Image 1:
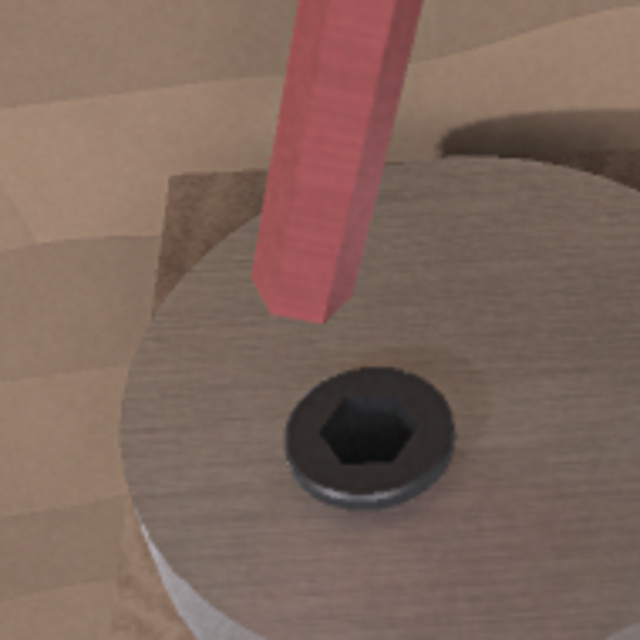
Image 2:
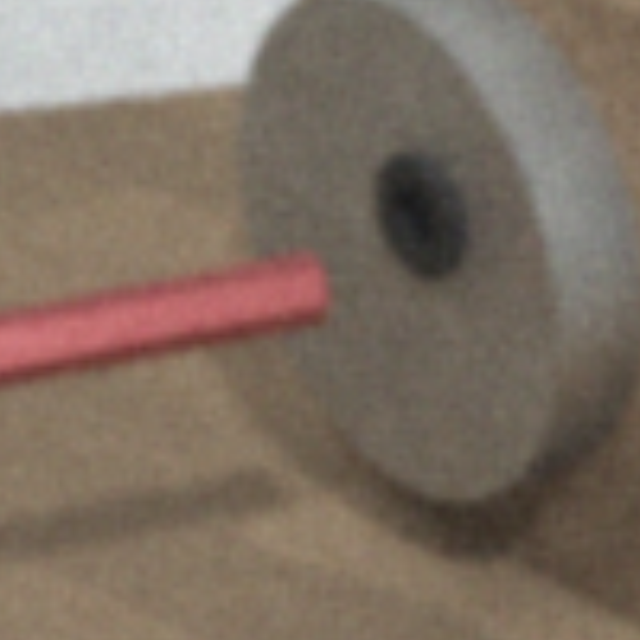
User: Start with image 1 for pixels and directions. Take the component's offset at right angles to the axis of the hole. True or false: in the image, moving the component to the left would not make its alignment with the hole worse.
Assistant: False
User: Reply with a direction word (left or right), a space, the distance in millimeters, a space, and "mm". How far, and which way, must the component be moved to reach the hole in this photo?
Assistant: right 4 mm
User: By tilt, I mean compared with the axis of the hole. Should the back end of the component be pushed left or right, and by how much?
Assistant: Left, 16.0°
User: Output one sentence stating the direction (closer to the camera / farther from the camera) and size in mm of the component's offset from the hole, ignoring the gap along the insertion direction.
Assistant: The component is 4 mm farther from the camera.
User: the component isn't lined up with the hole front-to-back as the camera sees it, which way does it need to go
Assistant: forward, toward the camera
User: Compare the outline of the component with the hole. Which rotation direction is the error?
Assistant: Clockwise
